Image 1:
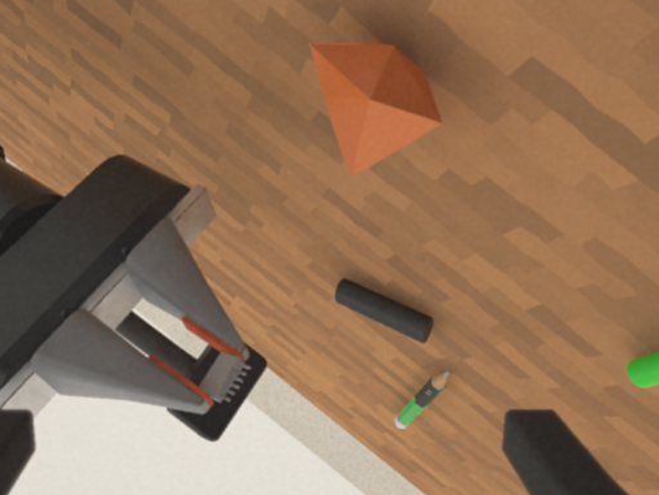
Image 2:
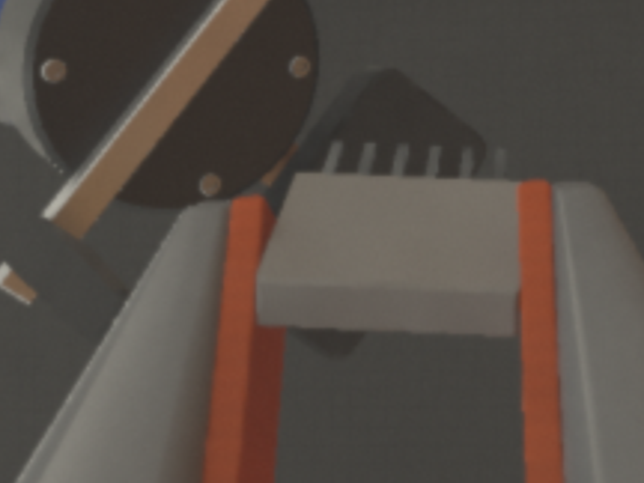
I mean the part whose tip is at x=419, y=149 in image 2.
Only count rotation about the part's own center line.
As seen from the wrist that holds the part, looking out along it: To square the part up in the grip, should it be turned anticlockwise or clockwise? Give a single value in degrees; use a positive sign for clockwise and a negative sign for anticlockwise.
-6
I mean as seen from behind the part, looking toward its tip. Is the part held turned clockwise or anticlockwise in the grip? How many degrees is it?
6 deg clockwise
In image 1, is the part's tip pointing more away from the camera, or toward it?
Toward
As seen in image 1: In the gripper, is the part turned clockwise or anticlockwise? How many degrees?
6 deg anticlockwise
